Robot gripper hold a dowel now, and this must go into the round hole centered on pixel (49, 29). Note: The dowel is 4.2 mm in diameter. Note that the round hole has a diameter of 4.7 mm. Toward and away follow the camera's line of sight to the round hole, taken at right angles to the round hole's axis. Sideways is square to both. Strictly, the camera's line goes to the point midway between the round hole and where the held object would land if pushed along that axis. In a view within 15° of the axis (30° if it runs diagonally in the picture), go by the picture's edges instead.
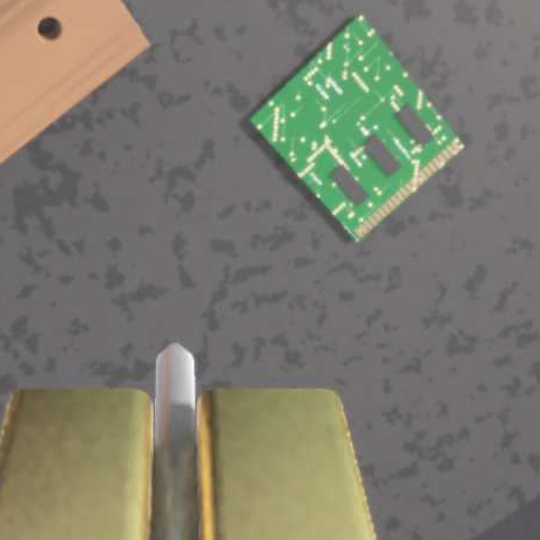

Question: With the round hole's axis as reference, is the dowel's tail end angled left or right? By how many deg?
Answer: left, 16°

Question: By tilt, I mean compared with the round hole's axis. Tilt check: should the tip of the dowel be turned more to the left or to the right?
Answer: left

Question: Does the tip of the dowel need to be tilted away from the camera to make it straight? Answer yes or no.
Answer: no

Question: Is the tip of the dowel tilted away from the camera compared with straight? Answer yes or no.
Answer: yes

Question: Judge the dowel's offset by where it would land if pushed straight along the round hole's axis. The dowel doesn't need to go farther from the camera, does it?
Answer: No, it doesn't.
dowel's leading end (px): (174, 347)
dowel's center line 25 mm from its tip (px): (174, 526)
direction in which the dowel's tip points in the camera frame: [0.00, -0.57, 0.82]

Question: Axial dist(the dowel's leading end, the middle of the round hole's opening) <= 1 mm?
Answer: no
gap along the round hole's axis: 86.4 mm
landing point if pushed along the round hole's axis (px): (39, 81)
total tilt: 19°
